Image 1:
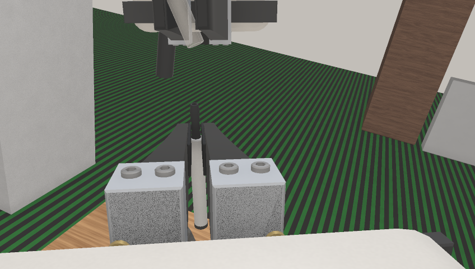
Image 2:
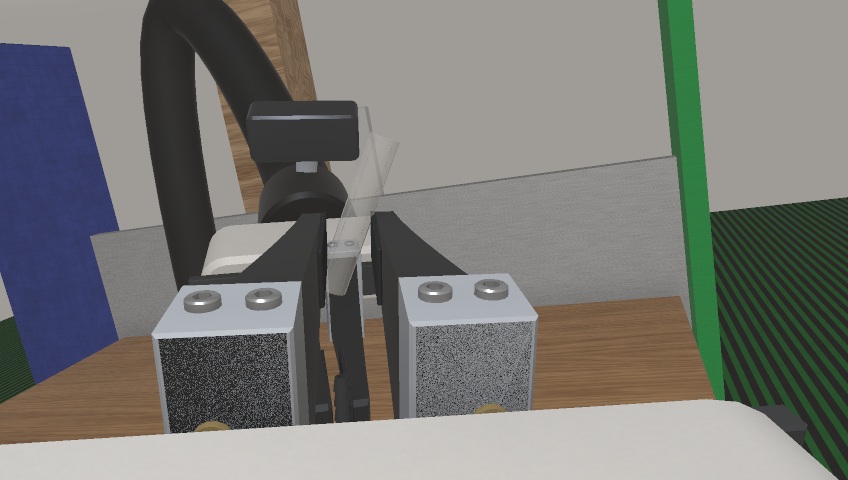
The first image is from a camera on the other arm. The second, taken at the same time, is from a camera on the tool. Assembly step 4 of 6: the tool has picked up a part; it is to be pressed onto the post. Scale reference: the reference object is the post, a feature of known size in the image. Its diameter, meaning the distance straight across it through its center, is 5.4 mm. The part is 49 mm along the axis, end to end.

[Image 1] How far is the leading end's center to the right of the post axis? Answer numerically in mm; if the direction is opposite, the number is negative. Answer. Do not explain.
+2
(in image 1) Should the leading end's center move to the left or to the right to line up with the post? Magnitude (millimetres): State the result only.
Left, 2 mm
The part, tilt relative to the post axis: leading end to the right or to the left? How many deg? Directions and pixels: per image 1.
Right, 21°
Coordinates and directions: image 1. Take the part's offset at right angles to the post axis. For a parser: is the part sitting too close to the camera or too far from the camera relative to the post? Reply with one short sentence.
It is too far from the camera.
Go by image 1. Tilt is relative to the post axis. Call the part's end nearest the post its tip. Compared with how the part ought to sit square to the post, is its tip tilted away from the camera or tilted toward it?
Toward it
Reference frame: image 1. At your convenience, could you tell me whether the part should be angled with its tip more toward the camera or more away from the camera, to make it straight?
Away
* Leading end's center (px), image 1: [195, 44]
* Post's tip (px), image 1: [194, 104]
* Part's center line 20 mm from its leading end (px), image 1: [179, 6]
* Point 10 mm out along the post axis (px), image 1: [193, 86]
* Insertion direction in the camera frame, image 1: [0.00, 0.90, 0.44]
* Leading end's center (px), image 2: [330, 289]
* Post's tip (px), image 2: [341, 376]
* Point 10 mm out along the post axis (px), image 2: [339, 346]
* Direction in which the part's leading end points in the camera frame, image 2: [-0.35, 0.93, 0.15]
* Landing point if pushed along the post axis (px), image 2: [334, 383]
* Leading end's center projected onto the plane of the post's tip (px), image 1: [198, 100]
